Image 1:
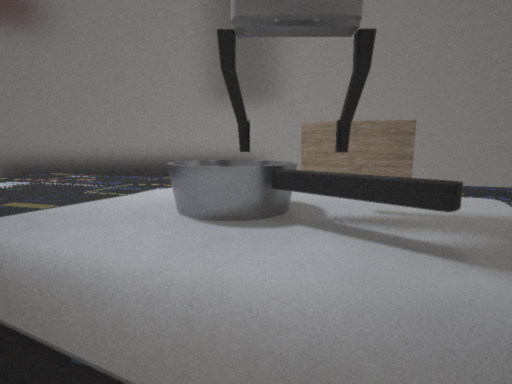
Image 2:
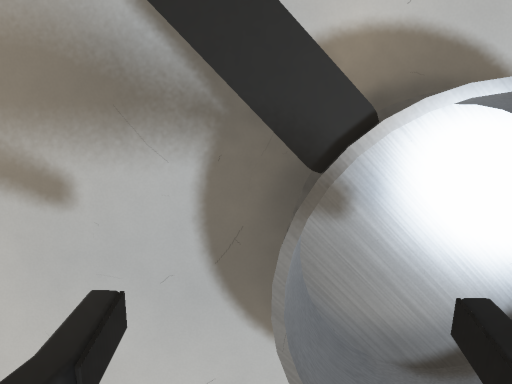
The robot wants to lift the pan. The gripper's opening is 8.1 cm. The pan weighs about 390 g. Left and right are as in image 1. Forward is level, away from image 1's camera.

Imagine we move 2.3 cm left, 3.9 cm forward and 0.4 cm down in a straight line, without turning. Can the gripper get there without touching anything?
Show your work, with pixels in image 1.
Path of the gripper's tip: (293, 152) to (266, 155)
Height above the table: 5.4 cm to 5.0 cm
Nothing is in the way.
Answer: Yes.
